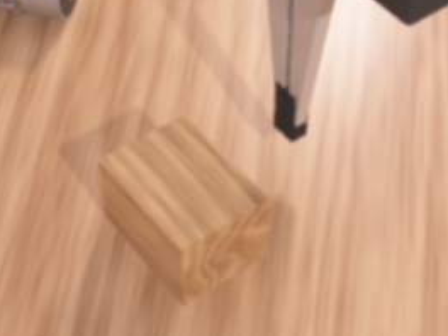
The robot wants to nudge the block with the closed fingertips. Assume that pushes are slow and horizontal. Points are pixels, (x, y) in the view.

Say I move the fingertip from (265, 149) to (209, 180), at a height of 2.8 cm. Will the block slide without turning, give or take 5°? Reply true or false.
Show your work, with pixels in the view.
In the view, it goes mostly left.
The center of mass is at (184, 208). Projected to the push's height, it's at (183, 196).
The push's line passes through the center of mass.
Pushing left, through the center of mass, slides it with almost no turn.
Answer: true
